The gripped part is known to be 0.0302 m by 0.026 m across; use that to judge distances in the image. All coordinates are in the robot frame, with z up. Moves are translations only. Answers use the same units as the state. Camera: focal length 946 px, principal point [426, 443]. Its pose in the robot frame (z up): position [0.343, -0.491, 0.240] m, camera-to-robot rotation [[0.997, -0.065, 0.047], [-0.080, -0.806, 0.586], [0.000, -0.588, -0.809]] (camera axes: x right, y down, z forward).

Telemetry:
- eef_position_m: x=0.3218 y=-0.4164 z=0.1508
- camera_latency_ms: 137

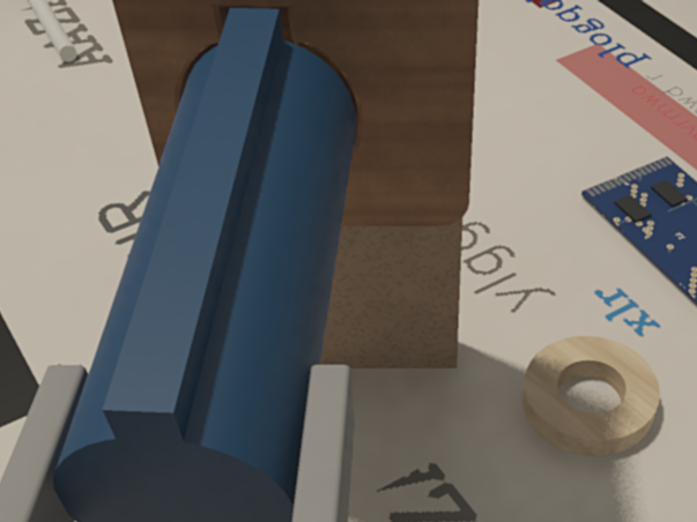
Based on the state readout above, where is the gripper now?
x=0.3218 y=-0.4164 z=0.1508

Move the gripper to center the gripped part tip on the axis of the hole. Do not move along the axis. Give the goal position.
x=0.3194 y=-0.4162 z=0.1427
